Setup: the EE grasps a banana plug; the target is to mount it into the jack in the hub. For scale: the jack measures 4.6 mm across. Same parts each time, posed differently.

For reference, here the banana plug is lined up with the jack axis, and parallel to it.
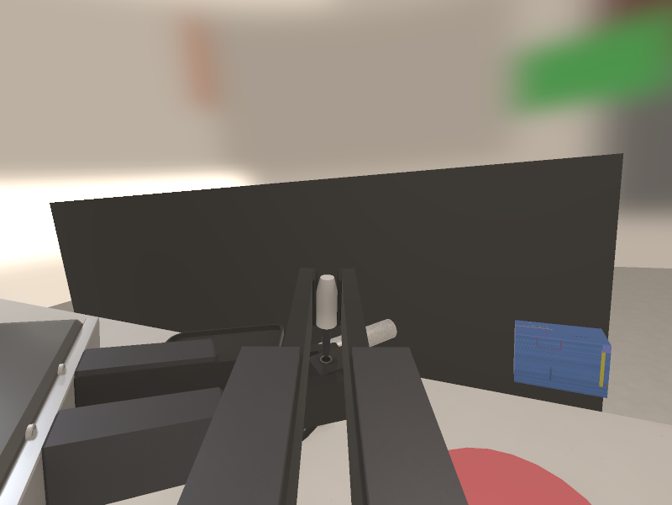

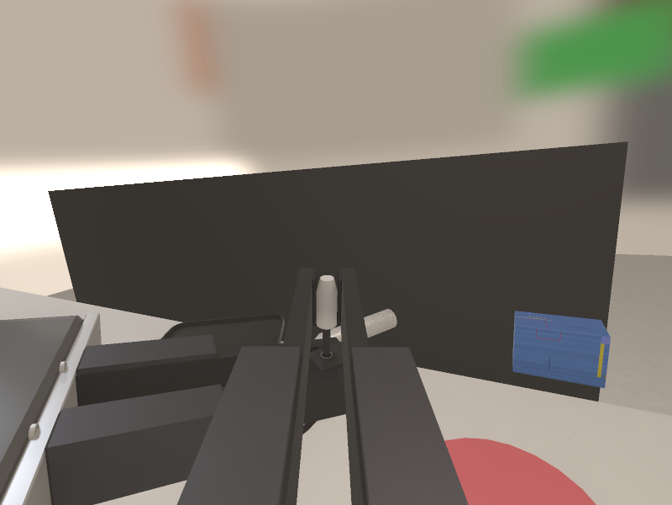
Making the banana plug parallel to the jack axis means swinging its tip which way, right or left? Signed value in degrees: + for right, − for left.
-0.2
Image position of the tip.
[326, 353]
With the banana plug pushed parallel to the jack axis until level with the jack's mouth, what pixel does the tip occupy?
[326, 354]

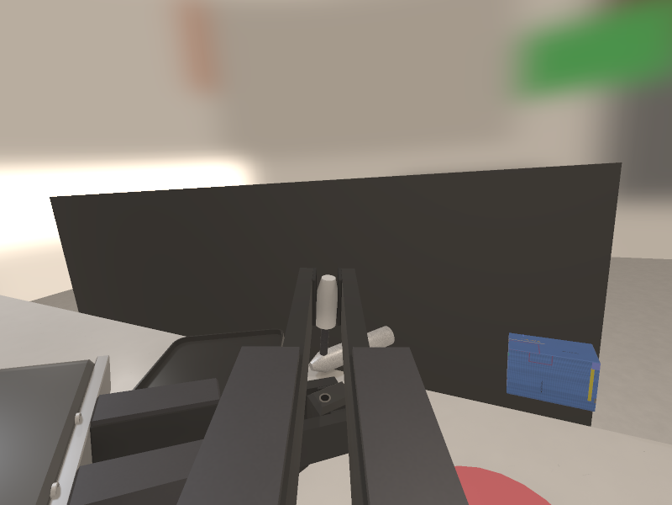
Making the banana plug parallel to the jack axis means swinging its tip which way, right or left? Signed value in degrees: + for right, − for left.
2.5
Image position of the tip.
[323, 354]
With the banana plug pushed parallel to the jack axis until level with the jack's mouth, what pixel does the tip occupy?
[322, 397]
